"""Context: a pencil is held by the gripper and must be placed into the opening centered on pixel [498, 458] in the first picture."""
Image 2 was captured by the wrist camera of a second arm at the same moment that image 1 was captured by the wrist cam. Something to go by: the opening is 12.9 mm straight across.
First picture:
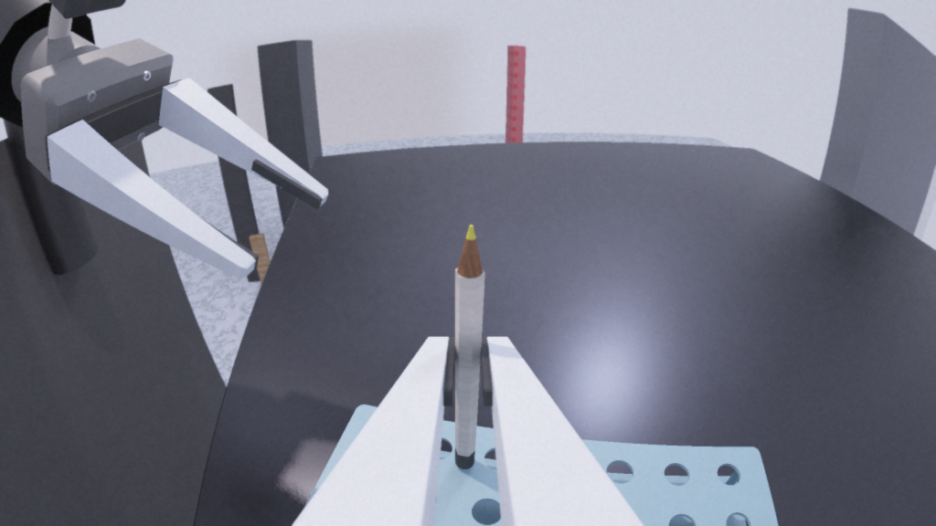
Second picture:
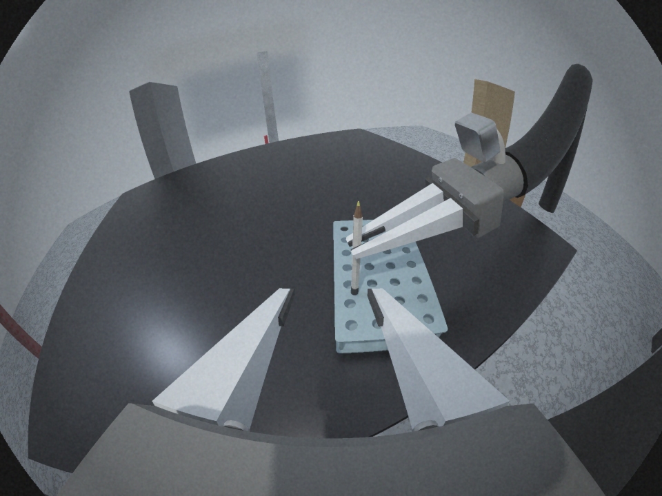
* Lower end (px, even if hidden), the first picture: (464,462)
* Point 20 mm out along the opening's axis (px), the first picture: (501,432)
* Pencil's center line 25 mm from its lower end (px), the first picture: (465,430)
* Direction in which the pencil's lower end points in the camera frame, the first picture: [-0.02, 0.85, 0.52]
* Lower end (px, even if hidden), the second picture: (354,292)
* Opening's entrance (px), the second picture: (348,284)
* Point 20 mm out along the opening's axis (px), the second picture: (348,272)
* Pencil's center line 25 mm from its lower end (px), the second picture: (355,277)
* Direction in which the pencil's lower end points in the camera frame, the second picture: [0.04, 0.77, 0.63]
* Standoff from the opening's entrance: 1.2 mm
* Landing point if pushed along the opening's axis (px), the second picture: (354,293)
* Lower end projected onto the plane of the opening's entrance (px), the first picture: (464,463)

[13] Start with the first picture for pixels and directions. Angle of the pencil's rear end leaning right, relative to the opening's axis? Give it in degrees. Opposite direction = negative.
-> 1

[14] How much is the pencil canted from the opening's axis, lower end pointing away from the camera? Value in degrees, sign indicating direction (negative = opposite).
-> 1

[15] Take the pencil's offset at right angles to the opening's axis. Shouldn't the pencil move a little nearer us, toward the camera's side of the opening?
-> No

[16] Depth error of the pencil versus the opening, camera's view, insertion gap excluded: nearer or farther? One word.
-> nearer

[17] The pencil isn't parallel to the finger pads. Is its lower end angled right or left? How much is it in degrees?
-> Left, 1°
